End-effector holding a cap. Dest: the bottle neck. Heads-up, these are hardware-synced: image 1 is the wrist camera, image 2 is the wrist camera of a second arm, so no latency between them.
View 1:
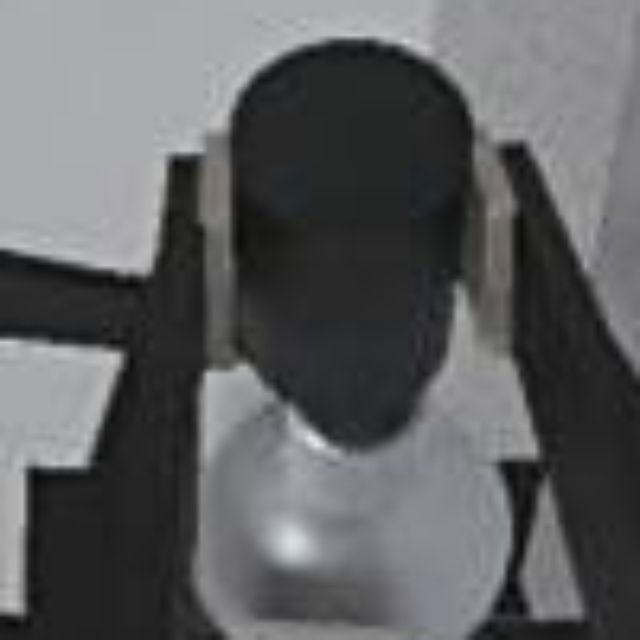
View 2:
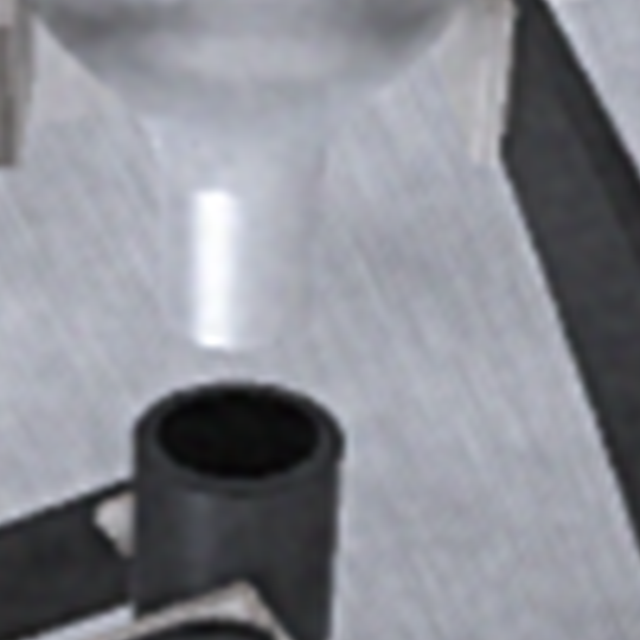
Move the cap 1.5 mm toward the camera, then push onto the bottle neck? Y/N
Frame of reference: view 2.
No. That move goes the wrong way. Move the cap 1.5 mm away from the camera. Then guide it straight on.
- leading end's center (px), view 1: (347, 330)
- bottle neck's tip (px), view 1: (360, 393)
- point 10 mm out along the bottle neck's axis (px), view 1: (364, 342)
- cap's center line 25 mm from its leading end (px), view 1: (350, 167)
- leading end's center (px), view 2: (237, 434)
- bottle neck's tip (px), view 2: (239, 309)
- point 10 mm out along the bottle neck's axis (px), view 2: (236, 406)
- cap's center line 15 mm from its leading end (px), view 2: (233, 565)
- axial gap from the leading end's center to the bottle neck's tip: 12.0 mm
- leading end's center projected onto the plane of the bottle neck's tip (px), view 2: (240, 318)
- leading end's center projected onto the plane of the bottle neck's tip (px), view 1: (343, 392)
